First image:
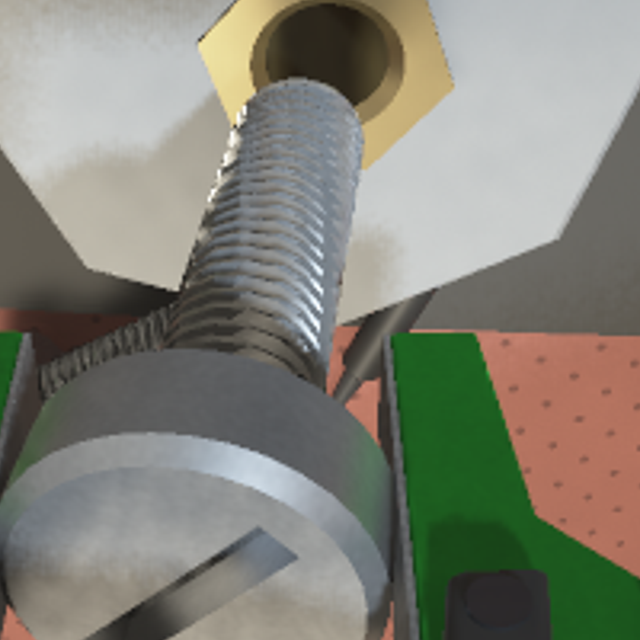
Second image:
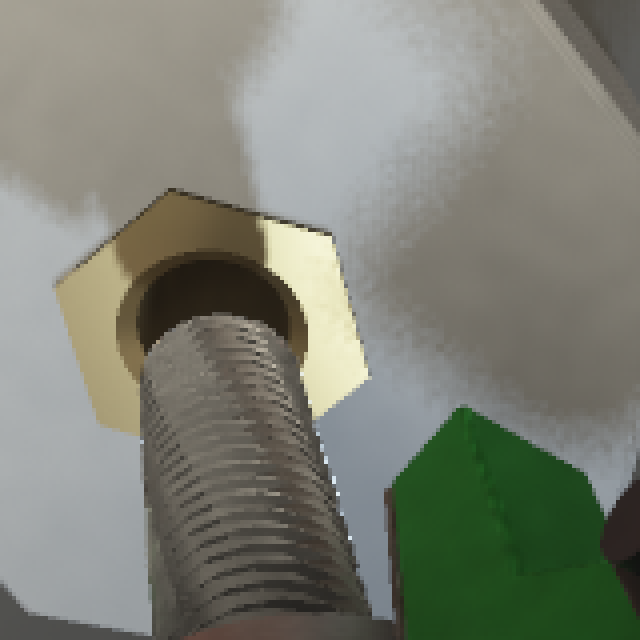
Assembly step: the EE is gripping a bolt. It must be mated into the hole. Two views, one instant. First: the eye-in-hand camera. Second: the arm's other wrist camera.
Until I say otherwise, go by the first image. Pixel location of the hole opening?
x=327, y=66
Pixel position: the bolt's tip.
x=300, y=134
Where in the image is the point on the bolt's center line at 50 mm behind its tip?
x=237, y=386
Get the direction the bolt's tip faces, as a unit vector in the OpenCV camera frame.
[0.13, -0.49, 0.86]
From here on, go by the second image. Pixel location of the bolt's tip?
x=219, y=383
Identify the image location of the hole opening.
x=211, y=335
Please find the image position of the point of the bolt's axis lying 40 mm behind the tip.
x=257, y=599
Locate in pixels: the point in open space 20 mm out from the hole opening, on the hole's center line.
x=195, y=426
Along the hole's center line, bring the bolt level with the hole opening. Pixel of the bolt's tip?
x=231, y=308
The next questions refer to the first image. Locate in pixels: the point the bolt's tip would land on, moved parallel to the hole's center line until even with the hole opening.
x=297, y=67
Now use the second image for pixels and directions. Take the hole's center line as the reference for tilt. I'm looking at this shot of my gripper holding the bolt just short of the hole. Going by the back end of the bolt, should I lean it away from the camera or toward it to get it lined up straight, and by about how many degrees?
Away from the camera, 5°
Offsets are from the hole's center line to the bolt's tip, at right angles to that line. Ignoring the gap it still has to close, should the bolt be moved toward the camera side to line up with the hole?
No
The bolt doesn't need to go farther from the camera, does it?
Yes, it does.
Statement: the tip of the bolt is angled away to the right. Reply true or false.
false
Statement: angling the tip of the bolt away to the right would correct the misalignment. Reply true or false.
true
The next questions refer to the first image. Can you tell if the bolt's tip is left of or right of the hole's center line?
Left
